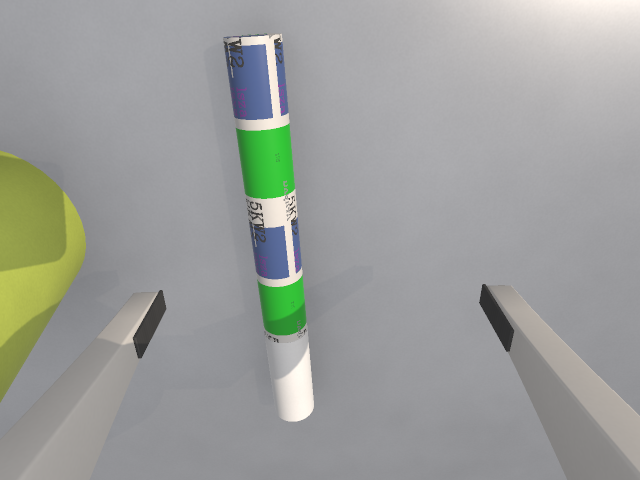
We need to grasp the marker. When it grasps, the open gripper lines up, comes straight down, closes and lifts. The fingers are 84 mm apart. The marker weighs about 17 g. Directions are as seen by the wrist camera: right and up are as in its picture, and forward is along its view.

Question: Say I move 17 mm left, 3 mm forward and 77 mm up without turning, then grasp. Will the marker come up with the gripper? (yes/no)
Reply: no

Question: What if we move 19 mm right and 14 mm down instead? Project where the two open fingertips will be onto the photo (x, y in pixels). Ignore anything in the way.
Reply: [235, 352] and [551, 346]
